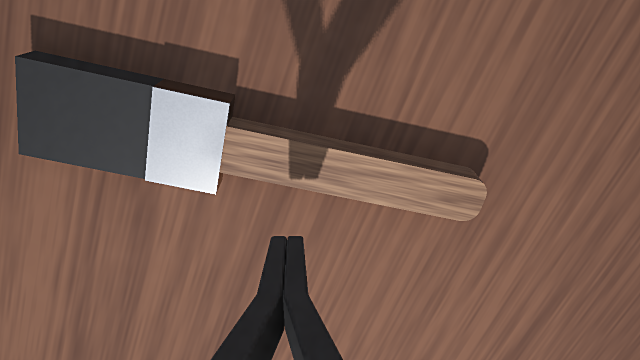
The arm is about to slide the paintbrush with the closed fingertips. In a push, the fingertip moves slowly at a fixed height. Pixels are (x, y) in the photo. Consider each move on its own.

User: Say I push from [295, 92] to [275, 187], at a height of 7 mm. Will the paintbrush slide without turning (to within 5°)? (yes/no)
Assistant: no

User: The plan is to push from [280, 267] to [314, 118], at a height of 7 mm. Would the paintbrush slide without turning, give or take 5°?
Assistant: No.
